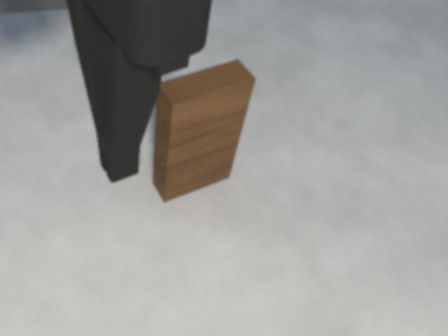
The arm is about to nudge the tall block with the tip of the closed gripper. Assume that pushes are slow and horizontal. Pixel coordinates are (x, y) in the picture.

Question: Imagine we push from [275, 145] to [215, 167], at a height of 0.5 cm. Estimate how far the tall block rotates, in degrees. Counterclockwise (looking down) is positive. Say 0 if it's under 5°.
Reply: 0

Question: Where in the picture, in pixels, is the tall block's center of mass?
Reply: [198, 136]
